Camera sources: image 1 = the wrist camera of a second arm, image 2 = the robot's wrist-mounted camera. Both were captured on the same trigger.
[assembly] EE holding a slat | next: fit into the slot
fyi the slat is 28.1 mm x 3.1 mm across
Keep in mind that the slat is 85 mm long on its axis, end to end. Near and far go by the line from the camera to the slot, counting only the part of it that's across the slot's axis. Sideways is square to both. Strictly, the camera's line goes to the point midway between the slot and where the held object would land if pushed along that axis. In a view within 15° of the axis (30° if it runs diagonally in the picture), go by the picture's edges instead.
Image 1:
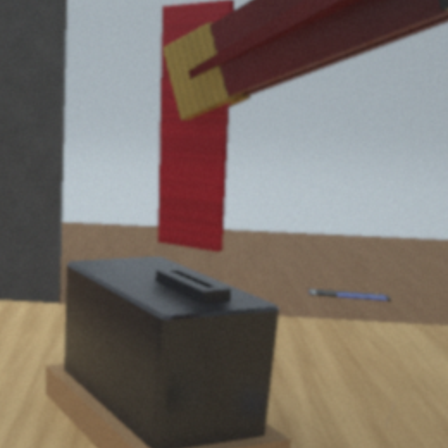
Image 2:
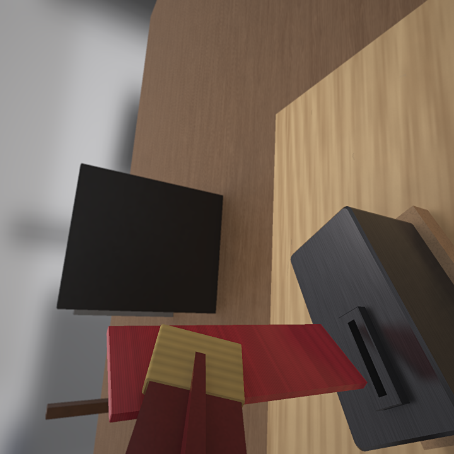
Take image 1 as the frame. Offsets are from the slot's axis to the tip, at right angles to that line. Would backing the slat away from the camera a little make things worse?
Yes

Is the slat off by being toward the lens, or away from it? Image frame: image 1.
Away from the lens, 1.0 mm.

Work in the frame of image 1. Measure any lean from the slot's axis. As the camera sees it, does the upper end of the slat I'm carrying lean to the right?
No

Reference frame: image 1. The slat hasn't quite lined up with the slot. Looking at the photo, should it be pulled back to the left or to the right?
It should be pulled back to the right.
